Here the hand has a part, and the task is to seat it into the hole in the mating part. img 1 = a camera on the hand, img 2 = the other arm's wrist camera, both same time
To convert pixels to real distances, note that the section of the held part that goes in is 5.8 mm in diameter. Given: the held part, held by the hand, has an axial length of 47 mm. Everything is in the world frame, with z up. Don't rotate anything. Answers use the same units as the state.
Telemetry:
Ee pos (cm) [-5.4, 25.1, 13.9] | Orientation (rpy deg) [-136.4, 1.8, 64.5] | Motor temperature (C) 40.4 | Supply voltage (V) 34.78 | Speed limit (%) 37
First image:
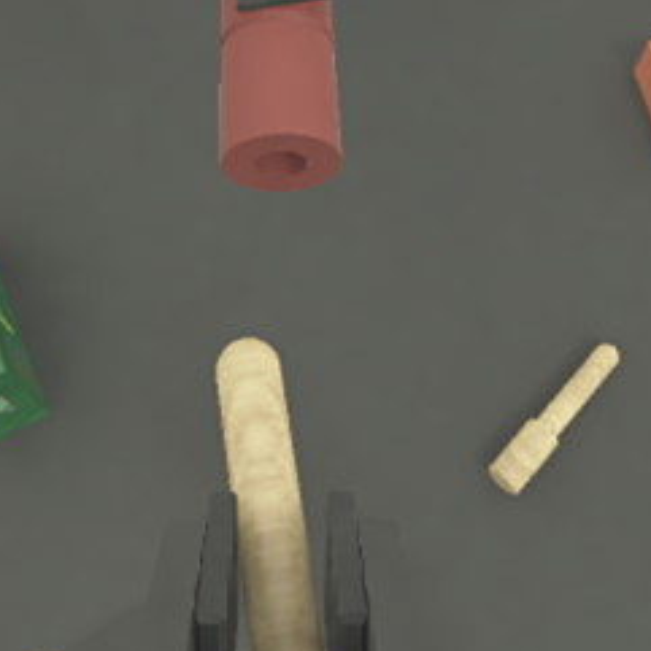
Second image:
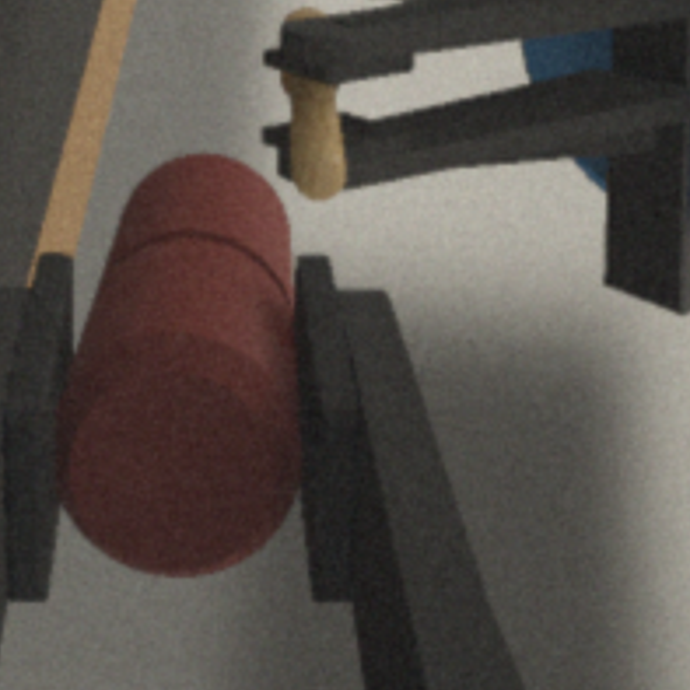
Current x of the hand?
-5.4 cm
